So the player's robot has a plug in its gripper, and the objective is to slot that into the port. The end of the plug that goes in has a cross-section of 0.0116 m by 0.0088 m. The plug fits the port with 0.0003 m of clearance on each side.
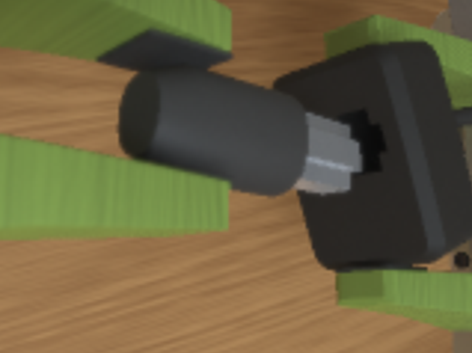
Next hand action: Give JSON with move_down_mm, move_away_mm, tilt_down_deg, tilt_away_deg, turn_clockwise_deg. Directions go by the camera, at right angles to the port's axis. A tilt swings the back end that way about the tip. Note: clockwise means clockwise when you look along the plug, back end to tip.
{"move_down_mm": -1.8, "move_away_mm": 0.3, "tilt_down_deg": 21, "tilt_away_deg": 1, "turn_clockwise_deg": -2}

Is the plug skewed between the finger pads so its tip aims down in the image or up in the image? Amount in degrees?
0.0 degrees
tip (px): [336, 160]
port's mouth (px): [359, 142]
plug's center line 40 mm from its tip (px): [152, 116]
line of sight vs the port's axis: 35.8 degrees
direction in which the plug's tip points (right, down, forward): [0.79, 0.03, 0.61]
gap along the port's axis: 9 mm
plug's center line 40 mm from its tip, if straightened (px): [168, 218]
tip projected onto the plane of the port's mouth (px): [363, 151]
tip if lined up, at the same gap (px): [332, 151]
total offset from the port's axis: 2 mm
